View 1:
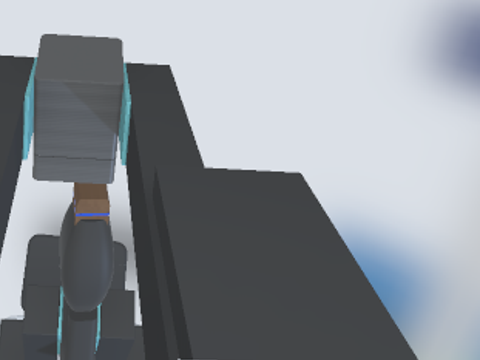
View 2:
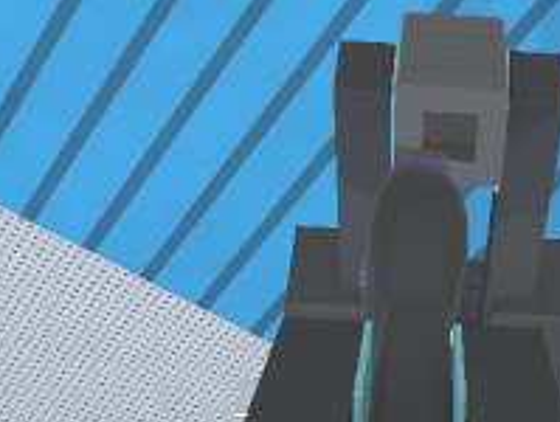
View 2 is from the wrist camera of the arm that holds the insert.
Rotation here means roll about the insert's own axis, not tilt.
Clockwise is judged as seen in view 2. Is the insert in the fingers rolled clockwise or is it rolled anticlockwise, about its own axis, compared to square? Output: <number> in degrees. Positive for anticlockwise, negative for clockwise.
-6

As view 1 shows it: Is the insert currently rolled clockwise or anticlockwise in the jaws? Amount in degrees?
6° anticlockwise

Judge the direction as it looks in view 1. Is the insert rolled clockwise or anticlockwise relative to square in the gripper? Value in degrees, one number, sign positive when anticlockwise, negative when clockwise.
6

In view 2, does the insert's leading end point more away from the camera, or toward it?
away
